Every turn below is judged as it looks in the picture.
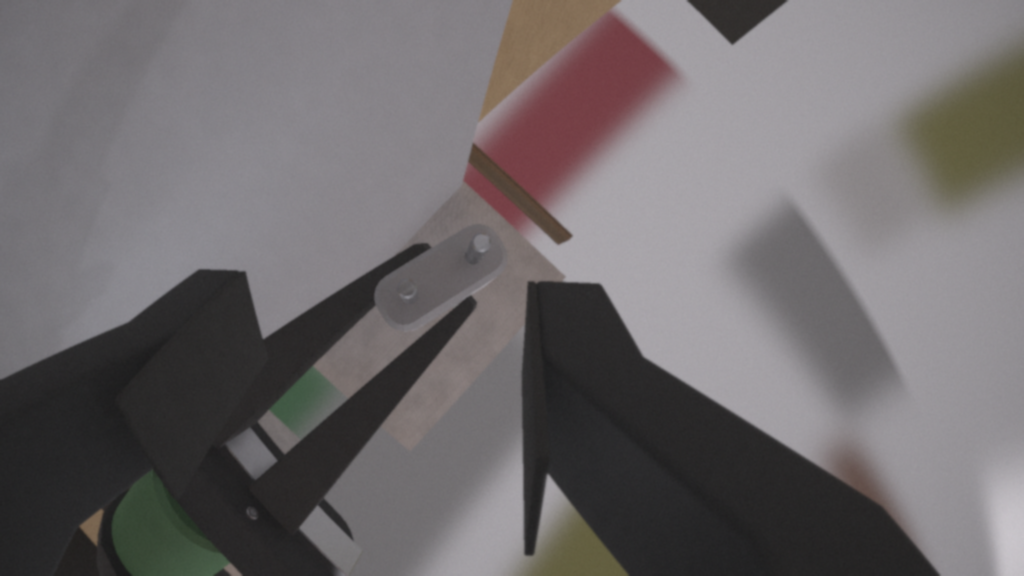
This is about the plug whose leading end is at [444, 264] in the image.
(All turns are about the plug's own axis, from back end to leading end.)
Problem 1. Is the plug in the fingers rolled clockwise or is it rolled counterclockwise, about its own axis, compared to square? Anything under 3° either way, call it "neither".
clockwise

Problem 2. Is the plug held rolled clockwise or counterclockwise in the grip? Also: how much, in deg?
clockwise, 8°
